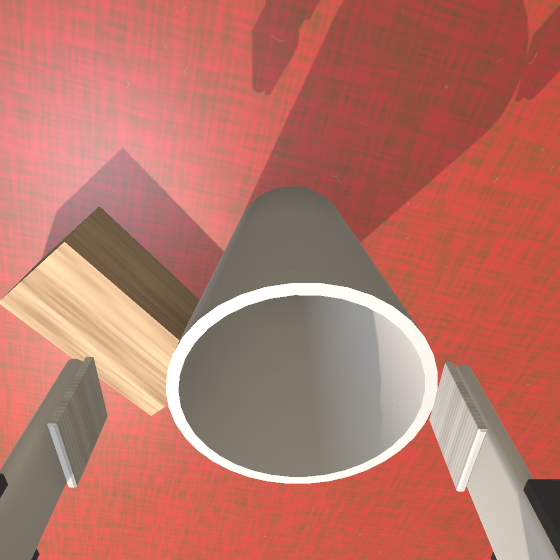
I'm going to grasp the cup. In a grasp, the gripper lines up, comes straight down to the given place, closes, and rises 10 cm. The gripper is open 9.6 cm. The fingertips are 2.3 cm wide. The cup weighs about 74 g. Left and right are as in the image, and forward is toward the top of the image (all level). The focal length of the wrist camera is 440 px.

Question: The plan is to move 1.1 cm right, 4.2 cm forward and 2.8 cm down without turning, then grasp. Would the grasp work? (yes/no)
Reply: no
